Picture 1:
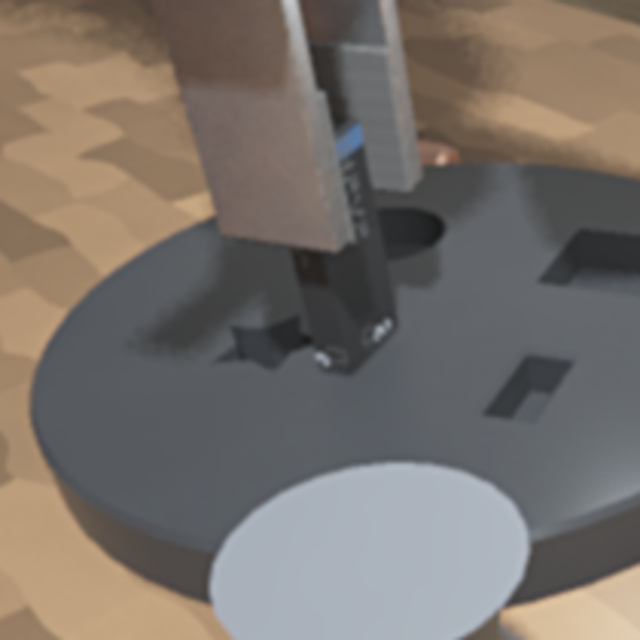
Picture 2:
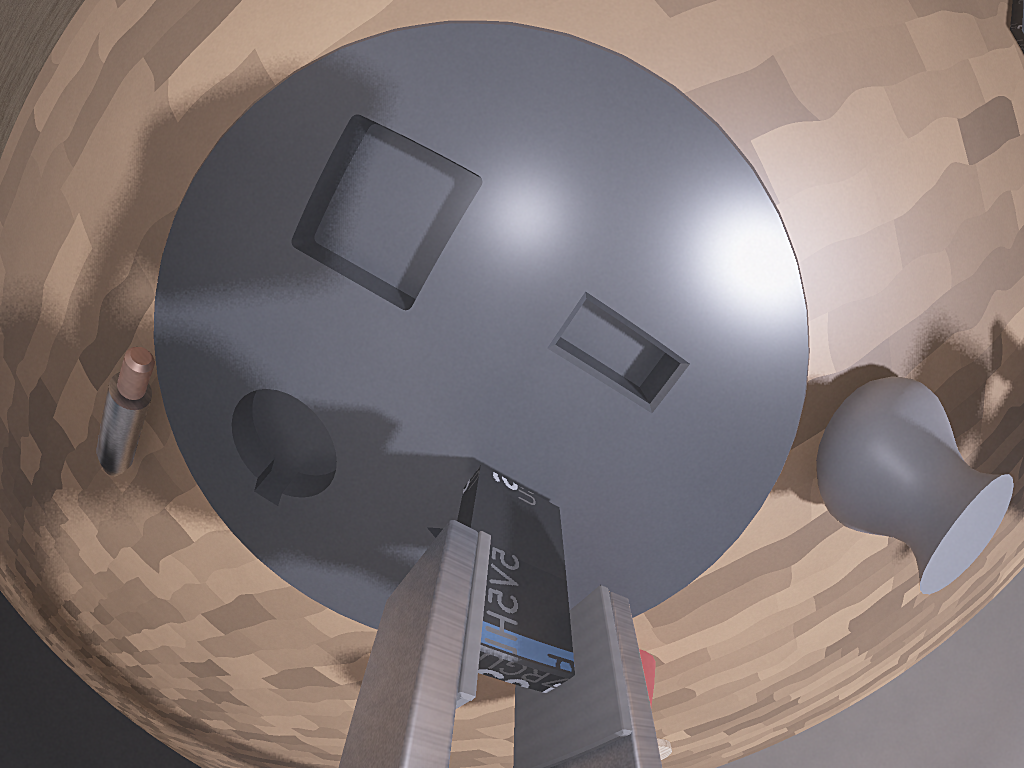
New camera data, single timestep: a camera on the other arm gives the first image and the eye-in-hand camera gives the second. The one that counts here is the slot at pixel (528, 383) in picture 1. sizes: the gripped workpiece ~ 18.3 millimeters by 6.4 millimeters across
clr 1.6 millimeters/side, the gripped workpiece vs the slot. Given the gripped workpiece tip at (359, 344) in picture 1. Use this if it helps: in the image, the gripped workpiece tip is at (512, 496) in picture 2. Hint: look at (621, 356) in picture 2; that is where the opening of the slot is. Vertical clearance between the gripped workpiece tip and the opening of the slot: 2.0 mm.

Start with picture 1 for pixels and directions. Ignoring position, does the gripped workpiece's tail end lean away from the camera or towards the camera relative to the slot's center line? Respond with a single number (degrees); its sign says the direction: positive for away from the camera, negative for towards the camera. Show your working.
Tip at (359, 344)
10 mm back along its center line: (348, 295)
If it were straight, that would be at (348, 295)
The difference has a component of 0.0 px towards the camera
At about 2.6 px/mm, that's 0.0 / 2.6 = 0.0 mm
Its tail end leans asin(0.0 / 10) = 0° that way
Final answer: 0
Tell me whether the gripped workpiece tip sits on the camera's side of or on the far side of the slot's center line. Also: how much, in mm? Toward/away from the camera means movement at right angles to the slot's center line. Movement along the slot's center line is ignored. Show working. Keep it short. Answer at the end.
Picture 1: tip at (359, 344), slot at (528, 383)
Picture 2: tip at (512, 496), slot at (621, 356)
Let g be the gap along the axis, d the offset away from picture 1's camera, and s the offset to the right in picture 1
s ≈ -29.1 mm
In picture 1 it looks 10.1 mm out along the axis: 0.85 g + 0.53 d + 0.04 s = 10.1
In picture 2 it looks 11.9 mm out along the axis: 0.38 g - 0.56 d - 0.73 s = 11.9
Solving: g = 2.0 mm, d = 18.0 mm
Final answer: 18.0 mm to the far side
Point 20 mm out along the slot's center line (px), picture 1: (516, 280)
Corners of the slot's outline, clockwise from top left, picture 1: (526, 349), (574, 356), (530, 419), (479, 411)
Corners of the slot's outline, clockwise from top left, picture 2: (587, 300), (682, 365), (651, 406), (555, 346)
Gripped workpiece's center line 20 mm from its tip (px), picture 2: (509, 570)
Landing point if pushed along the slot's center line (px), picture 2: (512, 490)
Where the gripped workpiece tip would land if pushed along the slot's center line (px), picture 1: (361, 353)
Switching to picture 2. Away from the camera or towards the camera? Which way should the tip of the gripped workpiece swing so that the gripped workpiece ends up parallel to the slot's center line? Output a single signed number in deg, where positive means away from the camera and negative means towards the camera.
0
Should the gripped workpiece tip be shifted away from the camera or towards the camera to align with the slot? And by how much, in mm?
24.4 mm towards
